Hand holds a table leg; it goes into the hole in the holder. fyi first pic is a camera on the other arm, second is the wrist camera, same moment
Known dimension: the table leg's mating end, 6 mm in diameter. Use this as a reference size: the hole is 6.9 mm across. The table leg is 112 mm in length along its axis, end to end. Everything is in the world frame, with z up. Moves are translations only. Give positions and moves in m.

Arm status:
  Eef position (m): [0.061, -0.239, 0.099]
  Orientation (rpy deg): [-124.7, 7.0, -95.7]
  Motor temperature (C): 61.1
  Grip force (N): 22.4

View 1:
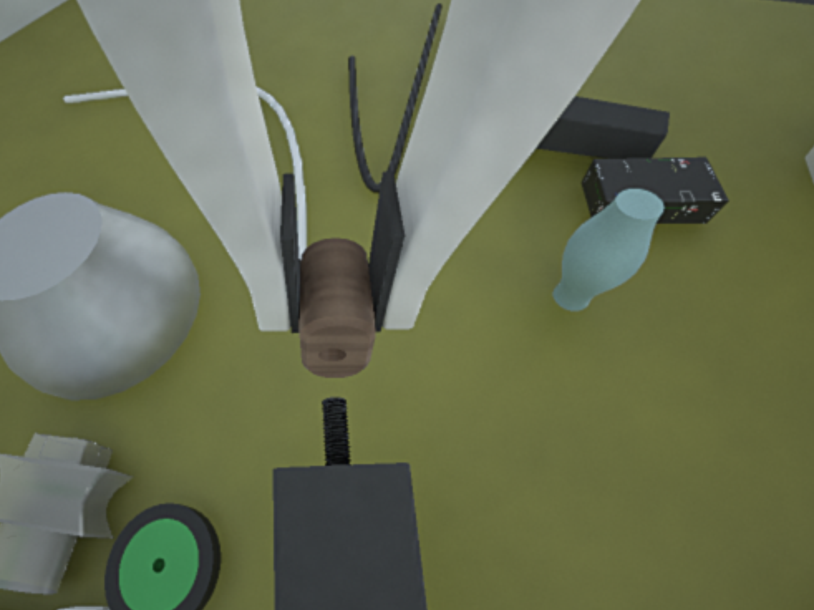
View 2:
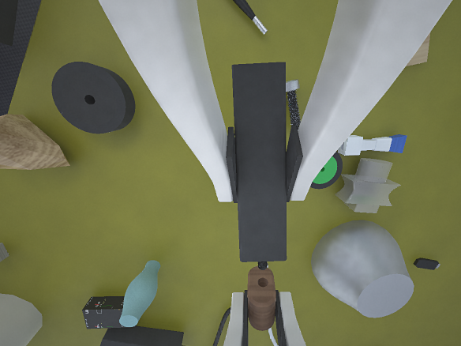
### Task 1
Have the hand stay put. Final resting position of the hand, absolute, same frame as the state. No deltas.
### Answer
[0.061, -0.239, 0.099]
